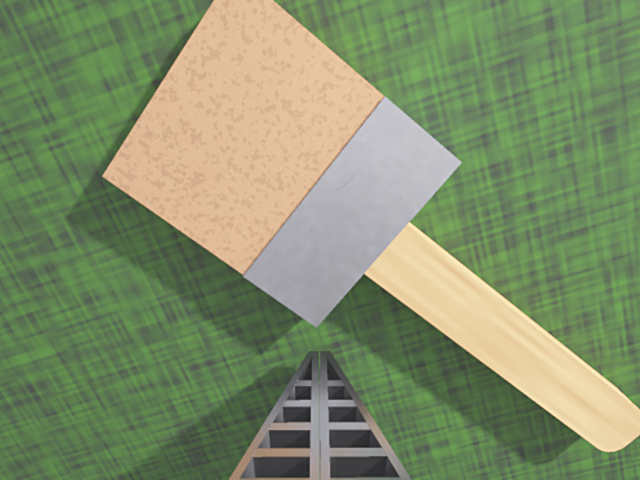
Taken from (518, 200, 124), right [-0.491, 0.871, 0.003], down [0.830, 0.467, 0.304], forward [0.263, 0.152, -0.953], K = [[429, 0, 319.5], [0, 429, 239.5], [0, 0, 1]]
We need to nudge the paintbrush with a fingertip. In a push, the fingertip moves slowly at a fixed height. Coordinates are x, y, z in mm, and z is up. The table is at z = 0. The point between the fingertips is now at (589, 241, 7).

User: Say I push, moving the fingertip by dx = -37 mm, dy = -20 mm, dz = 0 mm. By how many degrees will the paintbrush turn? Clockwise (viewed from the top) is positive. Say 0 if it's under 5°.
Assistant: 13
